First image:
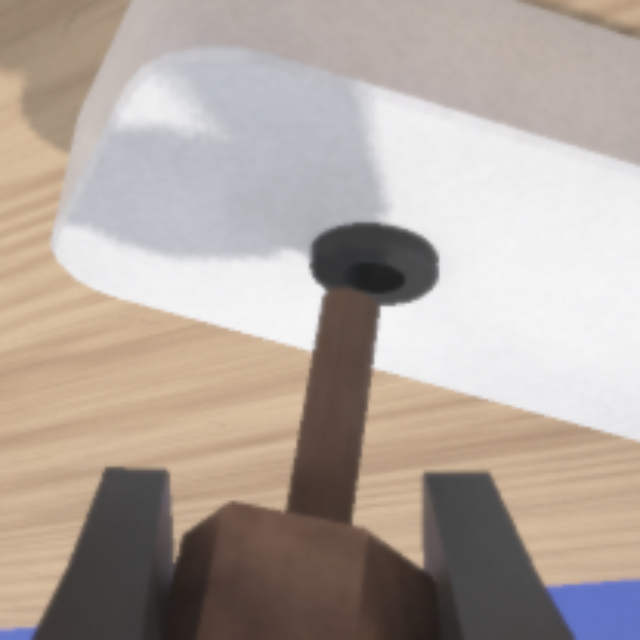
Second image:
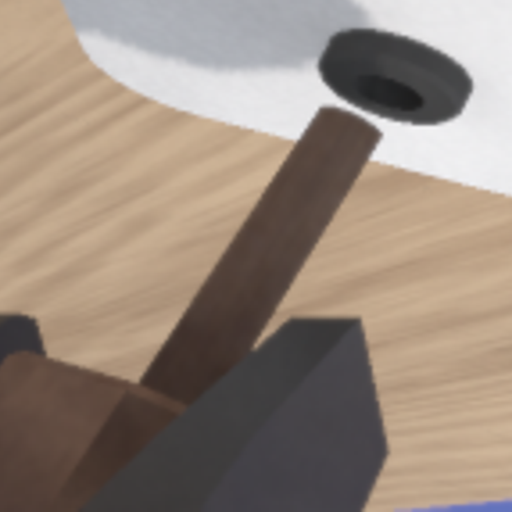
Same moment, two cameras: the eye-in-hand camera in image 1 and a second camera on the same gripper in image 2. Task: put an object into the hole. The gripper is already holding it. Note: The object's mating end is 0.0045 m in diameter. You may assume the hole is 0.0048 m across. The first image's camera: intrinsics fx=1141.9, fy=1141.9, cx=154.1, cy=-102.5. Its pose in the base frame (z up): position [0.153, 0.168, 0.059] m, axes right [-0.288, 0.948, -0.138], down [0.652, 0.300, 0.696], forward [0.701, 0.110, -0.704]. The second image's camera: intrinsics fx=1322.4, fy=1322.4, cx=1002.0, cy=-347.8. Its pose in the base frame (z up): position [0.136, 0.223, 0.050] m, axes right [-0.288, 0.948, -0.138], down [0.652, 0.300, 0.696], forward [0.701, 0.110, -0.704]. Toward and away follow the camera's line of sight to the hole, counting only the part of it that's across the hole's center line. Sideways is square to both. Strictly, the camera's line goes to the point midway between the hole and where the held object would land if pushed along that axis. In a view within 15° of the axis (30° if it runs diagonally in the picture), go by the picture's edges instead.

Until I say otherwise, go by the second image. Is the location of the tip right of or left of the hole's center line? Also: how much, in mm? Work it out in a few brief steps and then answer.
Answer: Tip at [351, 122], hole at [388, 93]
Gap along the axis ≈ 2.2 mm
Pushed straight in, it lands at [366, 92]
Its miss has a component of 19.9 px left
Scale that way ≈ 15.56 px/mm
Offset = 19.9 / 15.56 = 1.3 mm
Answer: left, 1.3 mm
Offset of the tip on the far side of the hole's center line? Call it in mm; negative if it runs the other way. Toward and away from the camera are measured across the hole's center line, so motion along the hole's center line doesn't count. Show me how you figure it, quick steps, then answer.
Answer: The second image: tip at [351, 122], hole at [388, 93]
The first image: tip at [351, 303], hole at [373, 278]
Let g be the gap along the axis, d the offset away from the second image's camera, and s the offset to the right in the second image
s ≈ -1.3 mm
In the second image it looks 2.4 mm out along the axis: 0.94 g + 0.35 d = 2.4
In the first image it looks -1.7 mm across the axis (right is positive): -0.6 d + 0.8 s = -1.7
Solving: g = 2.1 mm, d = 1.1 mm
Answer: +1.1
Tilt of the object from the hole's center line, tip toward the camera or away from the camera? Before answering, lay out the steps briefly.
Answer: If it were straight, the object would be seen about 71° from end-on
It's seen about 75° from end-on
Its back end leans 75 - 71 = 4° away from the camera, so its tip points toward the camera
Answer: toward
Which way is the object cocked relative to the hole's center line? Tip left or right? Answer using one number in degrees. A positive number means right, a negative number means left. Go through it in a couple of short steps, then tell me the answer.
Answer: Tip at [351, 122]
10 mm back along its center line: [253, 275]
If it were straight, that would be at [271, 278]
The difference has a component of 17.4 px left
At about 17.32 px/mm, that's 17.4 / 17.32 = 1.0 mm
Its back end leans asin(1.0 / 10) = 6° that way, so its tip points right
Answer: +6
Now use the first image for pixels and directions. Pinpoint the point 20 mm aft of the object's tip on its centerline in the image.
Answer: [307, 591]
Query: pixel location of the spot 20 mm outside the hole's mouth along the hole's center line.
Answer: [372, 563]
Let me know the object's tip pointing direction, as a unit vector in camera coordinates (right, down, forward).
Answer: [0.26, -0.69, 0.68]
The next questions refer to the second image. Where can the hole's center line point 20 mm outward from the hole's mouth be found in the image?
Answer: [223, 423]
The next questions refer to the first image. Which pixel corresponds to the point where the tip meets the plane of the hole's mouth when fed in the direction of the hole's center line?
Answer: [351, 277]
